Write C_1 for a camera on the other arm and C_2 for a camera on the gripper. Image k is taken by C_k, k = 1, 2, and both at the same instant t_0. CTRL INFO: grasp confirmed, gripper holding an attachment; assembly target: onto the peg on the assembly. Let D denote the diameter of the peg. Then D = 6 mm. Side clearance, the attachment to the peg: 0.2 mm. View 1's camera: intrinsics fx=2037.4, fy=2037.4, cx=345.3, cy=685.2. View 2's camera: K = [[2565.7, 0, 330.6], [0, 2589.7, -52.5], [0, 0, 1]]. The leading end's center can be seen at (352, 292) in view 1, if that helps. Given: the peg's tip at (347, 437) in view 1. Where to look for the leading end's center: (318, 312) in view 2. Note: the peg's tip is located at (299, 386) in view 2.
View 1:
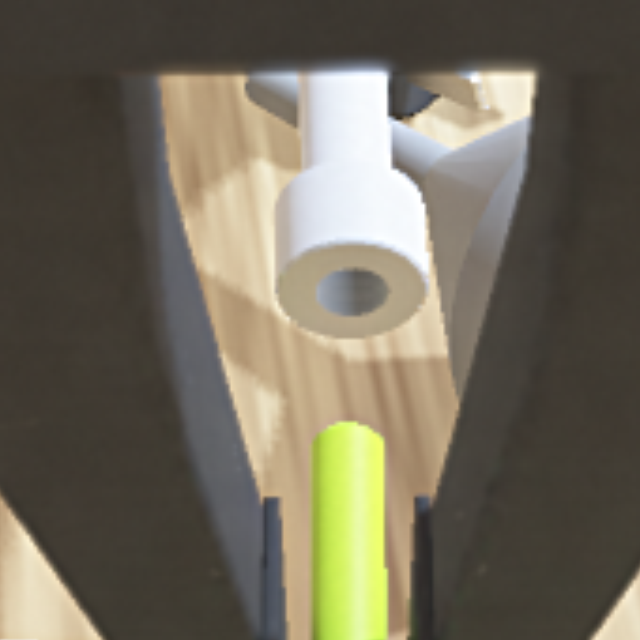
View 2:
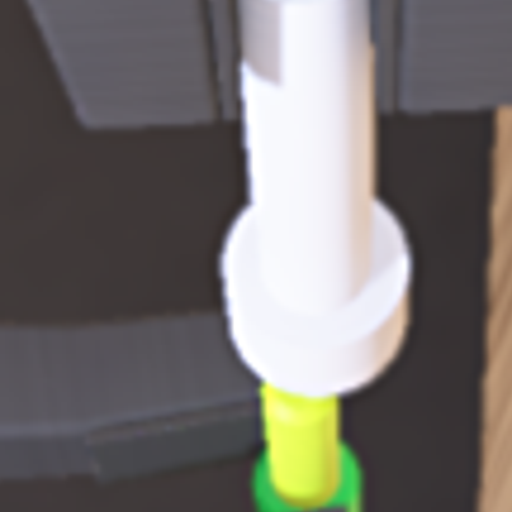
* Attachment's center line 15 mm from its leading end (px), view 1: (346, 165)
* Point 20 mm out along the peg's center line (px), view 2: (293, 297)
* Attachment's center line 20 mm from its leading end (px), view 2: (313, 200)
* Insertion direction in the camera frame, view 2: [0.01, 0.49, 0.87]
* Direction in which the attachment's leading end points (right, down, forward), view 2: [0.01, 0.52, 0.85]
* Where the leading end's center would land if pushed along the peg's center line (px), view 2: (322, 387)
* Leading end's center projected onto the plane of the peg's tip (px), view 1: (352, 450)
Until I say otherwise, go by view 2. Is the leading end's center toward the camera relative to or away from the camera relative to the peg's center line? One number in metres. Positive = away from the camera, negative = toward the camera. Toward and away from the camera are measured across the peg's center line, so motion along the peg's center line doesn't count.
-0.0002
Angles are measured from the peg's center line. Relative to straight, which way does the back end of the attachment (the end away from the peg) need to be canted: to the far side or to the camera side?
Camera side
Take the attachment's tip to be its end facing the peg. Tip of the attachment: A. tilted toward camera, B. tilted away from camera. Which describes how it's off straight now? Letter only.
A
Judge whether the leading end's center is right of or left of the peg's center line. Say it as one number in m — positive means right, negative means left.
0.0019
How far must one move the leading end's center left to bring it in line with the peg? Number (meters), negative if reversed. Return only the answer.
0.0019
